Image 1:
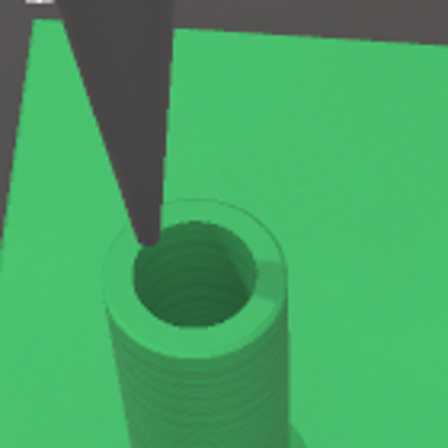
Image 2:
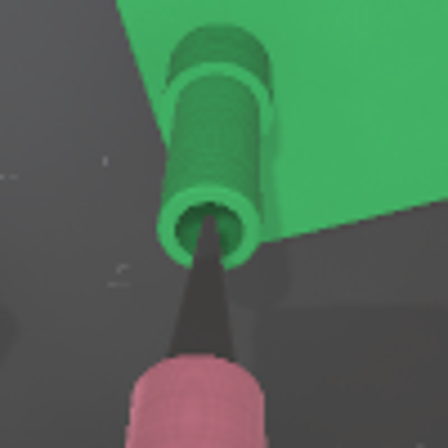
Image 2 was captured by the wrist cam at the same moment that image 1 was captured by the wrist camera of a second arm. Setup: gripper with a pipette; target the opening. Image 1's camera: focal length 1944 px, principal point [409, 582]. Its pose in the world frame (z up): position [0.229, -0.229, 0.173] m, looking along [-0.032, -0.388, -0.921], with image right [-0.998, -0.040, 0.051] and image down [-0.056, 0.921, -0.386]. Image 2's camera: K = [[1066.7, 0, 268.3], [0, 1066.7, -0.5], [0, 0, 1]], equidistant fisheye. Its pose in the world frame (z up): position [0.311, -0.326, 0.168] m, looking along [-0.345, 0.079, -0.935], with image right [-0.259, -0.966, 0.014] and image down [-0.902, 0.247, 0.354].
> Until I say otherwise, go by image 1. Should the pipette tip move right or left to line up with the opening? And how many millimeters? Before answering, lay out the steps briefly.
Tip at [148, 236], opening at [194, 274]
Gap along the axis ≈ 2.8 mm
Pushed straight in, it lands at [151, 258]
Its miss has a component of 41.7 px left
Scale that way ≈ 14.28 px/mm
Offset = 41.7 / 14.28 = 2.9 mm
=> right, 2.9 mm
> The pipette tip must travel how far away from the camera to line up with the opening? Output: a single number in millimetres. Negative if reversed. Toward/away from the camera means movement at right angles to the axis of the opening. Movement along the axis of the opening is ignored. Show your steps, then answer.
Image 1: tip at [148, 236], opening at [194, 274]
Image 2: tip at [209, 221], opening at [209, 231]
Let g be the gap along the axis, d the offset away from image 1's camera, and s the offset to the right in image 1
s ≈ -2.9 mm
In image 1 it looks 2.8 mm out along the axis: 0.53 g + 0.85 d + 0.02 s = 2.8
In image 2 it looks -1.3 mm out along the axis: 0.55 g - 0.42 d + 0.72 s = -1.3
Solving: g = 2.7 mm, d = 1.7 mm
=> -1.7
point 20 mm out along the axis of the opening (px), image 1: [178, 99]
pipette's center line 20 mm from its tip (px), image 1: [123, 52]
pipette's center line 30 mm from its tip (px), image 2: [199, 383]
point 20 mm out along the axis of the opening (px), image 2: [203, 330]
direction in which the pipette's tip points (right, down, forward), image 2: [-0.01, -0.35, 0.94]
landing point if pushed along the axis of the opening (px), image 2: [210, 209]
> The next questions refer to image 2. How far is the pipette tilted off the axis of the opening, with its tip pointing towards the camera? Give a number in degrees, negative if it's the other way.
0
